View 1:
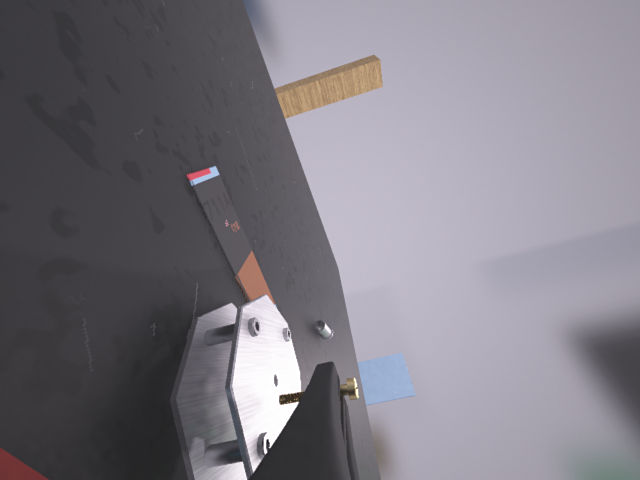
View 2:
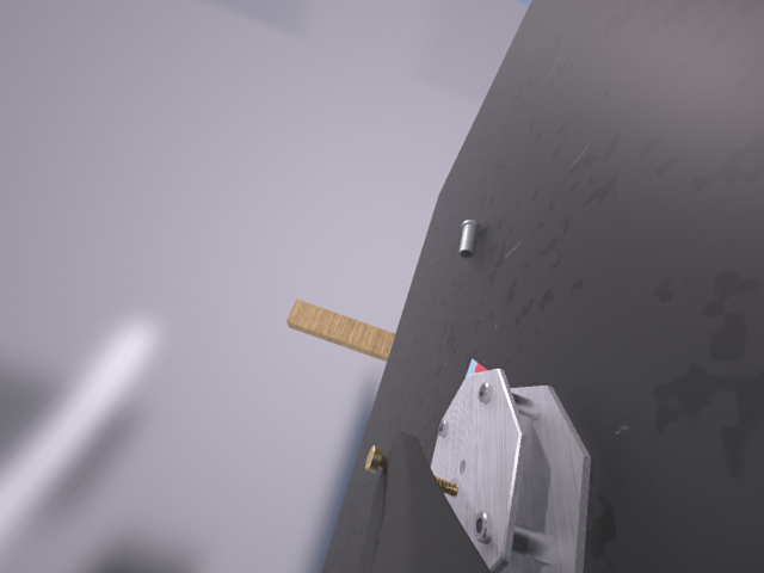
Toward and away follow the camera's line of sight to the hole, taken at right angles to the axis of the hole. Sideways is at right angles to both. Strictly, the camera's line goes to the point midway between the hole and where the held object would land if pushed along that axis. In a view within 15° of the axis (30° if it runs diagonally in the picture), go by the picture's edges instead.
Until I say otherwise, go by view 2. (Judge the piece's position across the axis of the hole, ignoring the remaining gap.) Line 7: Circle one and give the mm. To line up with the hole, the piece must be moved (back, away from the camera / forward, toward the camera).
Back, away from the camera, 7.6 mm
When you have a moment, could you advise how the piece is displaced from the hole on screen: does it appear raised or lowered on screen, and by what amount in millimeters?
Lowered, 5.8 mm
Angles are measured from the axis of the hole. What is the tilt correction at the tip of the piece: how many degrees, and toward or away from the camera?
2.0° toward the camera
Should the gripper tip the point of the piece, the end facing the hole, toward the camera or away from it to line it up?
Toward the camera
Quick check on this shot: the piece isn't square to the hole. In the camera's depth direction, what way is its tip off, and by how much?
Away from the camera, 2.0°
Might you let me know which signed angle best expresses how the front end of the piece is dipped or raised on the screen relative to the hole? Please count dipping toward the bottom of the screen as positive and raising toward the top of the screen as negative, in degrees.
+2.4°
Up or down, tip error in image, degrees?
Down 2.4°
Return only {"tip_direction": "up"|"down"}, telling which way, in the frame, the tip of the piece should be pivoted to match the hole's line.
{"tip_direction": "up"}
